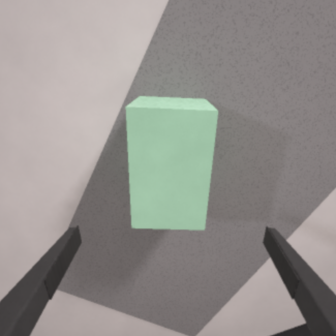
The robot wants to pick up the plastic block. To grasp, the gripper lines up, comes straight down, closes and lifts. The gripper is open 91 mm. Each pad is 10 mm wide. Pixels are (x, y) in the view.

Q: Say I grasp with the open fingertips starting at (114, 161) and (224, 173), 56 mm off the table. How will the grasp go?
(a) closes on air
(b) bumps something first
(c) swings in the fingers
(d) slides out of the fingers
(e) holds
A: e
